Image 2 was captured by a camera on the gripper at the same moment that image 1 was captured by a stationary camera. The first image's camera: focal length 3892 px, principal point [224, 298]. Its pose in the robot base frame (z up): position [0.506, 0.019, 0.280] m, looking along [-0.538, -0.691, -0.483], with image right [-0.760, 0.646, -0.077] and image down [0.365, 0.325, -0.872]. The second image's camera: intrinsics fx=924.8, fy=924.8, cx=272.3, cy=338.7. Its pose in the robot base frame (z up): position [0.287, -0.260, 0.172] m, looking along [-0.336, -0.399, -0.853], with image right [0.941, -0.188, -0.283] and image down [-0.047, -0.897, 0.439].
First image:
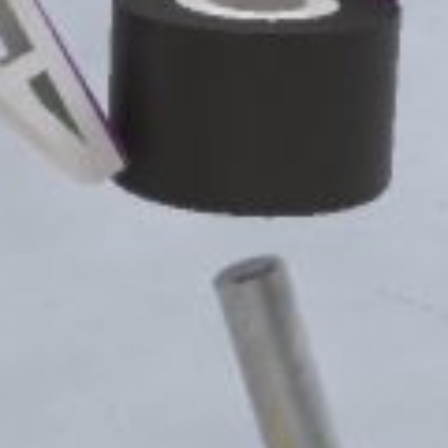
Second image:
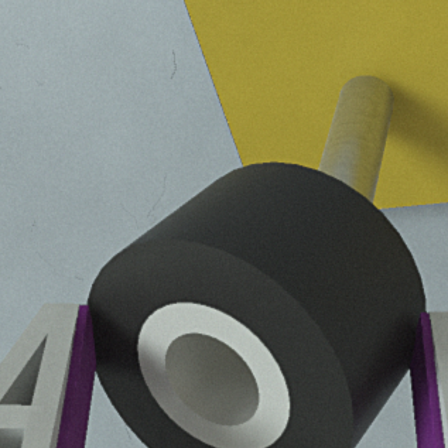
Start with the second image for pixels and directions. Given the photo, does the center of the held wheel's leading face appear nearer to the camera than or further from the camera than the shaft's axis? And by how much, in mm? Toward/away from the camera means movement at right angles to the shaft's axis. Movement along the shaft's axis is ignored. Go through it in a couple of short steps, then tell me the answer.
The second image: leading end at [301, 287], shaft at [326, 261]
The first image: leading end at [247, 180], shaft at [247, 266]
Let g be the gap along the axis, d the offset away from the second image's camera, and s the offset to the right in the second image
s ≈ -2.3 mm
In the second image it looks 3.8 mm out along the axis: 0.68 g + 0.74 d + 0.01 s = 3.8
In the first image it looks 9.7 mm out along the axis: 0.98 g + 0.21 d - 0.03 s = 9.7
Solving: g = 10.9 mm, d = -4.8 mm
Answer: Nearer, 4.8 mm
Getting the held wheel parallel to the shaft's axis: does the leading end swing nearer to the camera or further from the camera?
Nearer
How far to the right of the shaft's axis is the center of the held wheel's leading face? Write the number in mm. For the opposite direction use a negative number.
-2.3
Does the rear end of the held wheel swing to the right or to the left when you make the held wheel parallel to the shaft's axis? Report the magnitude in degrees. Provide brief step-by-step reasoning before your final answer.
Leading end at [301, 287]
20 mm back along its center line: [218, 372]
If it were straight, that would be at [268, 409]
The difference has a component of 56.8 px to the left
At about 9.08 px/mm, that's 56.8 / 9.08 = 6.3 mm
Its rear end leans asin(6.3 / 20) = 18° that way, so its leading end points to the right
Answer: Right, 18 degrees
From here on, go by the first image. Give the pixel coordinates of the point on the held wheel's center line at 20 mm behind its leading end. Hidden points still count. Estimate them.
[256, 14]
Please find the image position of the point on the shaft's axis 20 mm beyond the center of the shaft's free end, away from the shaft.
[198, 108]
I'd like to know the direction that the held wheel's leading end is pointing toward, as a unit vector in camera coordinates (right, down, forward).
[-0.05, 0.96, 0.29]
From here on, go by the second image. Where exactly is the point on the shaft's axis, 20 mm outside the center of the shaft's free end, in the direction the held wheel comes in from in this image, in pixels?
[299, 369]
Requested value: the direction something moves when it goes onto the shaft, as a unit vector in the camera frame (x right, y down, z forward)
[0.20, -0.72, 0.67]
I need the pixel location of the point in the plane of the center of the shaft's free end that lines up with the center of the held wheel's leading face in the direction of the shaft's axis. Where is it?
[316, 231]
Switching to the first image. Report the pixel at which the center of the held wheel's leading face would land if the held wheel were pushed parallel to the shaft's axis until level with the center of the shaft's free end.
[274, 266]
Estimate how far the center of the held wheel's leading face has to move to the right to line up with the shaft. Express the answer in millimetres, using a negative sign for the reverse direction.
-3.1
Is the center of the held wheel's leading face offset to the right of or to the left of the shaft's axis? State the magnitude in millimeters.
Right, 3.1 mm
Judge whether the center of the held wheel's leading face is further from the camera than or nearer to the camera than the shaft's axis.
Nearer
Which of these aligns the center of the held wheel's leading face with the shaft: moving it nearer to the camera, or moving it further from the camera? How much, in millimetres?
Further, 4.3 mm
